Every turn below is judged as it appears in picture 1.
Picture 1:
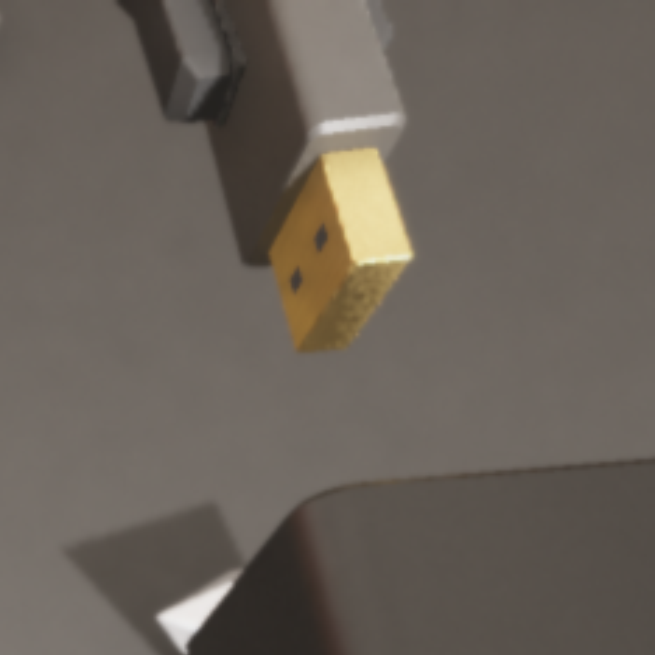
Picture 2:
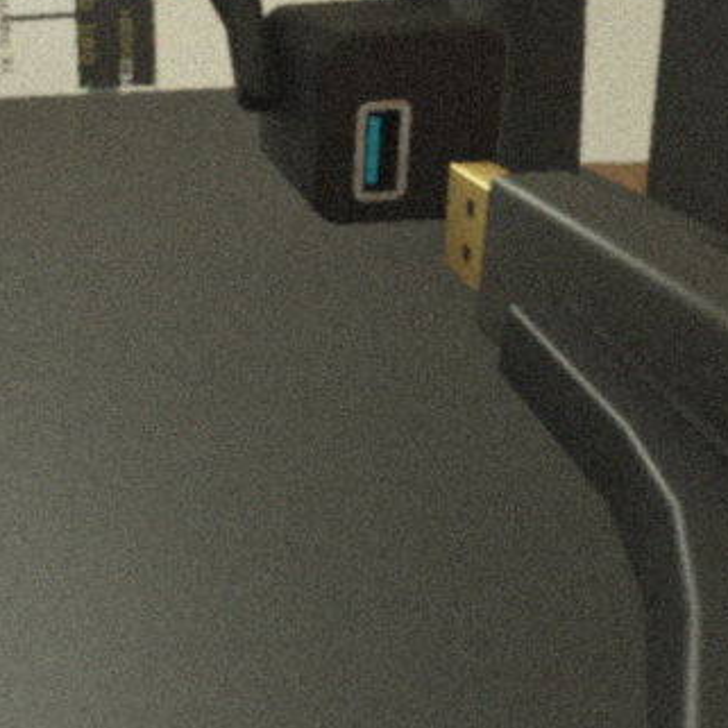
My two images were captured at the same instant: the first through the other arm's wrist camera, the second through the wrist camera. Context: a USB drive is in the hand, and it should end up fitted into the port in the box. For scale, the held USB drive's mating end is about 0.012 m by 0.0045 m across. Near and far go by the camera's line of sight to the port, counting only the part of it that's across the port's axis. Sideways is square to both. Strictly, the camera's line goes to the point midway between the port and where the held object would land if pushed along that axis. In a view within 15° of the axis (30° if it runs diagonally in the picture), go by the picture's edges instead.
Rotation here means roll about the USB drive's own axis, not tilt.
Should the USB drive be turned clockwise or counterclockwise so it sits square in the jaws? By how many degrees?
0°
